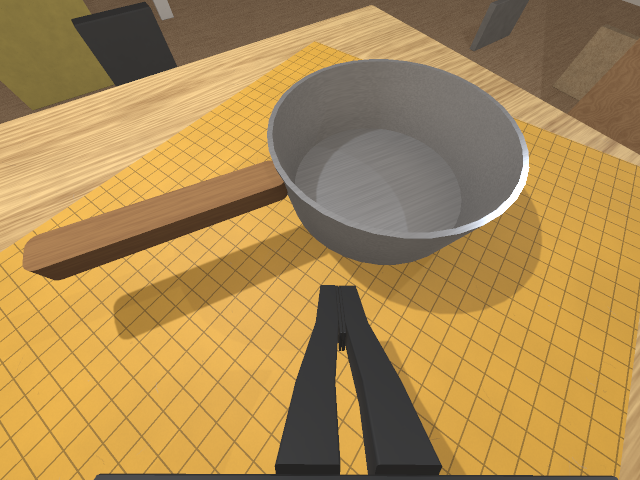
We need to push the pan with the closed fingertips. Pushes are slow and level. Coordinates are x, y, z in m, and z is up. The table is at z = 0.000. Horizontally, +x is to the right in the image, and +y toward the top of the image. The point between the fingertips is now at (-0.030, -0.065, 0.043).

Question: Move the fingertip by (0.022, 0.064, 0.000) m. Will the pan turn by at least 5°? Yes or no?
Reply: No

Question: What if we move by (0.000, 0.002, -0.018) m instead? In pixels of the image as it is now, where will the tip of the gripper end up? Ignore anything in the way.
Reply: (335, 299)

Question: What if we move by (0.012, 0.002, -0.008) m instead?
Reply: (358, 294)
